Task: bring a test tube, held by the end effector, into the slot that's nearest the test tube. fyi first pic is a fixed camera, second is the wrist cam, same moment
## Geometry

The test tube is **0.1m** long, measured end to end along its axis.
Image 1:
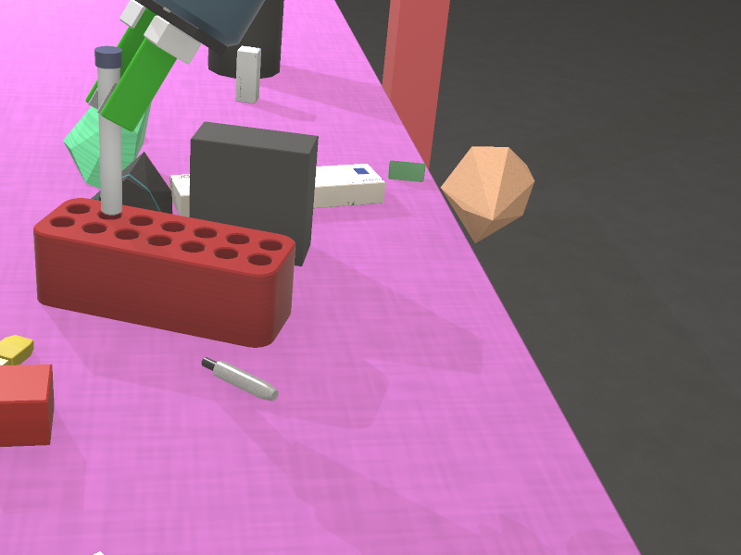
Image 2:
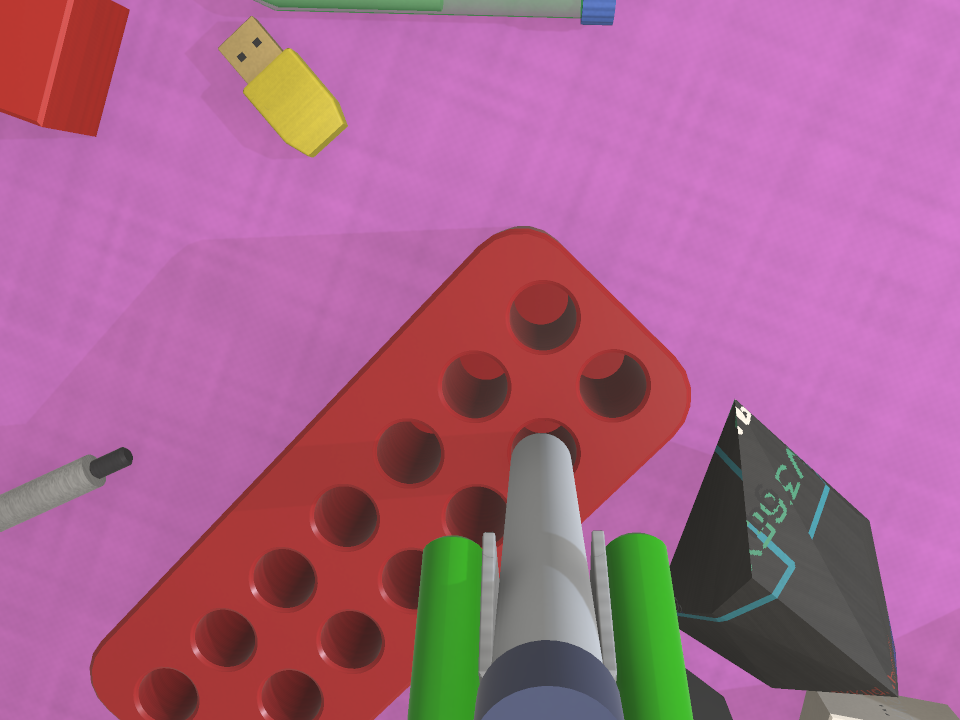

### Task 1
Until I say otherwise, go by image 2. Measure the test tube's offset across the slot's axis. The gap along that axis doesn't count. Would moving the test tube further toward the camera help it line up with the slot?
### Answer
Yes
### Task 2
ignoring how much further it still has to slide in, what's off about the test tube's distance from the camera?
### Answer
it's too far
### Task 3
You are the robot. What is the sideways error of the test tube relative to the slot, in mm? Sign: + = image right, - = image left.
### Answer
-0.7 mm
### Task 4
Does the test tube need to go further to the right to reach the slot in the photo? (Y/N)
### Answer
Y
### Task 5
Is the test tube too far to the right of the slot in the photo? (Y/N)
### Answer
N
